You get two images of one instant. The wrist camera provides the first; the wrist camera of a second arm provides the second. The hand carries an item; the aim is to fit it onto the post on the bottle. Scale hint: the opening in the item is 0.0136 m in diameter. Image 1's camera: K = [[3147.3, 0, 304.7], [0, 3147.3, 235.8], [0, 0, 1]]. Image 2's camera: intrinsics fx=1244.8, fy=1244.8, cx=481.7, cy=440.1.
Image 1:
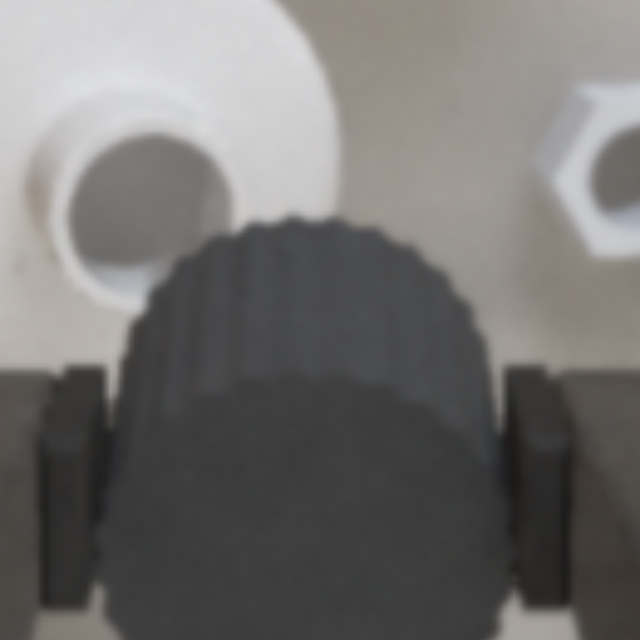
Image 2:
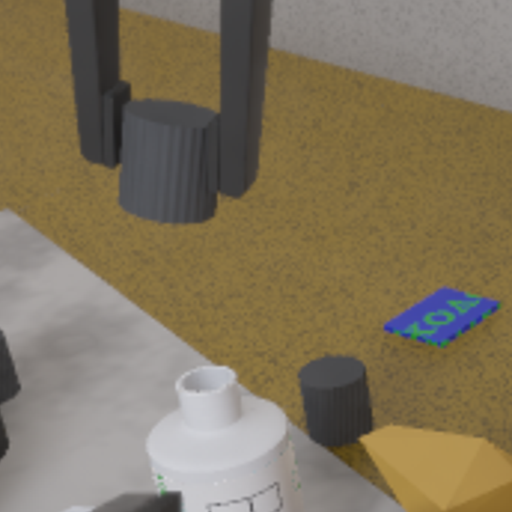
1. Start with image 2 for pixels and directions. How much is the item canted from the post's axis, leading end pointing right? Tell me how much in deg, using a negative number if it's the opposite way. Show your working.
Leading end at (167, 207)
10 mm back along its center line: (171, 158)
If it were straight, that would be at (156, 158)
The difference has a component of 14.5 px right
At about 5.28 px/mm, that's 14.5 / 5.28 = 2.7 mm
Its rear end leans asin(2.7 / 10) = 16° that way, so its leading end points left
Answer: -16

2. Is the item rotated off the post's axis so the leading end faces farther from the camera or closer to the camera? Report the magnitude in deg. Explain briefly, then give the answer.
If it were straight, the item would be seen about 70° from end-on
It's seen about 71° from end-on
Its rear end leans 71 - 70 = 1° farther from the camera, so its leading end points closer to the camera
Answer: Closer, 1°
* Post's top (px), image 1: (151, 217)
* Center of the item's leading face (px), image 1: (305, 389)
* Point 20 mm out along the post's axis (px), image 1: (220, 295)
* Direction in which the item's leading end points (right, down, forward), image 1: [0.00, -0.37, 0.93]
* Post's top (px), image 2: (205, 379)
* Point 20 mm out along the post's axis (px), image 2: (187, 295)
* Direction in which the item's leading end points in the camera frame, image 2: [-0.19, 0.87, 0.45]
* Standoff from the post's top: 39.2 mm
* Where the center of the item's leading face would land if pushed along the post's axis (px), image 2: (205, 379)
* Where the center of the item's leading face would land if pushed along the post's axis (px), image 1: (153, 217)

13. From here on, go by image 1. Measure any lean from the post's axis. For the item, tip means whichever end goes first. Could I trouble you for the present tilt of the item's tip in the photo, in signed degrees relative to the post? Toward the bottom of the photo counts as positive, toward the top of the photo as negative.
-8°

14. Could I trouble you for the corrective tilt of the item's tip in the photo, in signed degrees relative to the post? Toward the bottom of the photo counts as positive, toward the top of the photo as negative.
+8°

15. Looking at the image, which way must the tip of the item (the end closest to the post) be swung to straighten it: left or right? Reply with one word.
left
